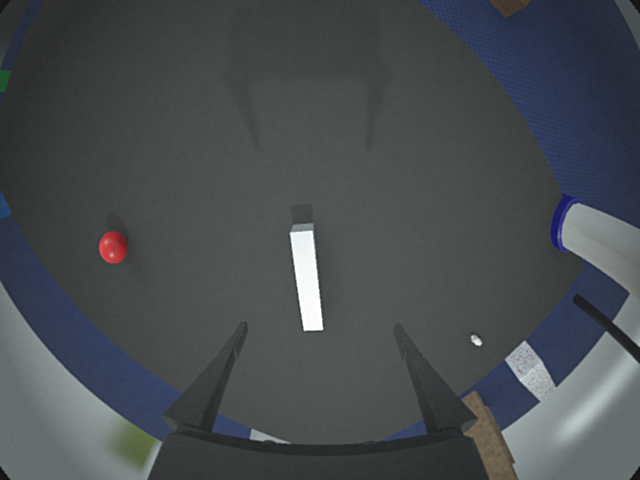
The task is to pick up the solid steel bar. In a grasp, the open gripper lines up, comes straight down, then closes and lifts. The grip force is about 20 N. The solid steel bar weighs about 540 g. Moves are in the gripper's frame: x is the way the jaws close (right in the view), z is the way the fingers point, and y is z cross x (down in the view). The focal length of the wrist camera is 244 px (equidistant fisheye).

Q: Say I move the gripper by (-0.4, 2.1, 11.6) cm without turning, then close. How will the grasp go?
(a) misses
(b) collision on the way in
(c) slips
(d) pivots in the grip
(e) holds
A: e

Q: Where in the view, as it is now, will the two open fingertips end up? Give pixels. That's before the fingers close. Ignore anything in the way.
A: (274, 272) and (360, 273)

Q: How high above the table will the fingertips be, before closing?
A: 1.5 cm

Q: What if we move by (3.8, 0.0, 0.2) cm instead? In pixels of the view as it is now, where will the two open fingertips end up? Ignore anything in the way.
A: (306, 327) and (443, 320)

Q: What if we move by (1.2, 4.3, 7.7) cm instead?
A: (285, 309) and (379, 309)

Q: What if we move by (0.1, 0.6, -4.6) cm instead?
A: (230, 387) and (411, 388)

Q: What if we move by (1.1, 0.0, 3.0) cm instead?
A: (272, 301) and (398, 301)
